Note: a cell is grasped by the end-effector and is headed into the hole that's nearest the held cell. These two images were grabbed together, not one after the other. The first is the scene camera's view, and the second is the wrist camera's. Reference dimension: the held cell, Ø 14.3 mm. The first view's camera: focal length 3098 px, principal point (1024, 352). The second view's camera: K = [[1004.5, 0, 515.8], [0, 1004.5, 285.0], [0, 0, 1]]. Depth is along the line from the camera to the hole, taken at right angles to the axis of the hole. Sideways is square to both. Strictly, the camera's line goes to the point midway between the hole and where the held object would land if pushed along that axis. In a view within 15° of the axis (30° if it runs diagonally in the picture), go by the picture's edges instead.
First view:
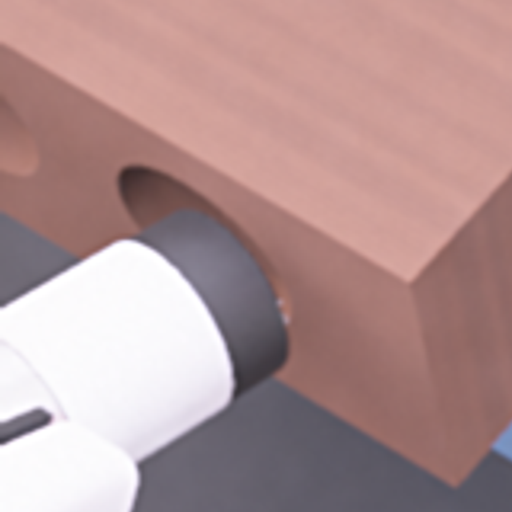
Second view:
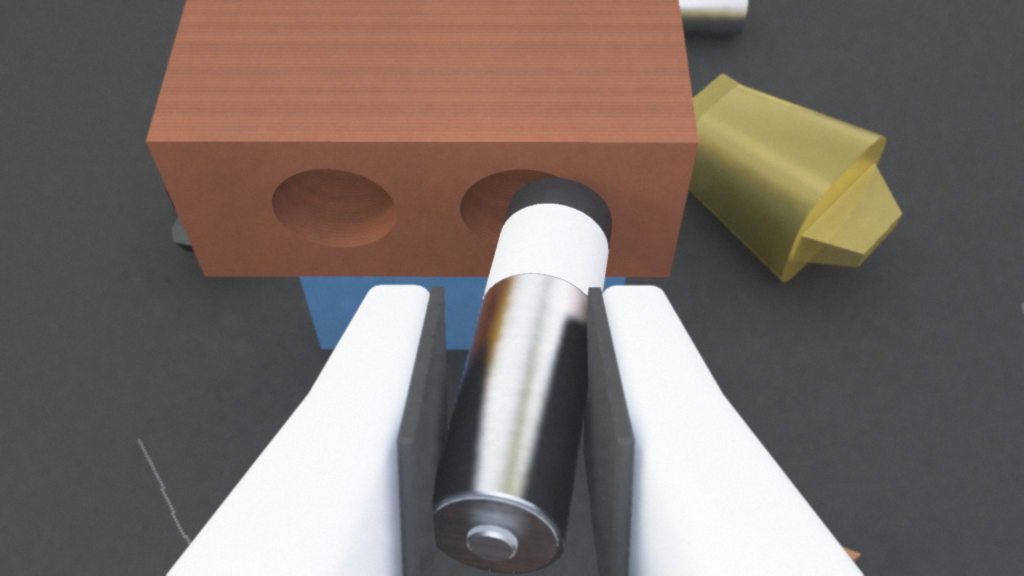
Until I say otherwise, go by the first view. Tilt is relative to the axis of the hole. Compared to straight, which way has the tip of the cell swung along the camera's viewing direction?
Away from the camera

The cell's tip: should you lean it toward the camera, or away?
toward

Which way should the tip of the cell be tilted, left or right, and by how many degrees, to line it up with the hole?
Left, 14 degrees

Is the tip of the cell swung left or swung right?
It's swung right.

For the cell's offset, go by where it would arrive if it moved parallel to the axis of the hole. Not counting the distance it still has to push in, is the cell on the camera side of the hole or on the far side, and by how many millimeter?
On the camera side, 3.7 mm.

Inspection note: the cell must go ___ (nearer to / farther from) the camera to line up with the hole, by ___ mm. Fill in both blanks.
Farther from, 3.7 mm
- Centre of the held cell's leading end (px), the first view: (231, 289)
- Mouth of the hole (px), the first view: (204, 246)
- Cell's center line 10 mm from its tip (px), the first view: (123, 354)
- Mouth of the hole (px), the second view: (521, 210)
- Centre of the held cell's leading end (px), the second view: (559, 218)
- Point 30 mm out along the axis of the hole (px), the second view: (522, 404)
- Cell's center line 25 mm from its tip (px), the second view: (531, 353)
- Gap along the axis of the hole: 2.5 mm
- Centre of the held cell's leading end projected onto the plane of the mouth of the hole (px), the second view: (559, 204)
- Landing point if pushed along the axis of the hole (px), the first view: (252, 267)
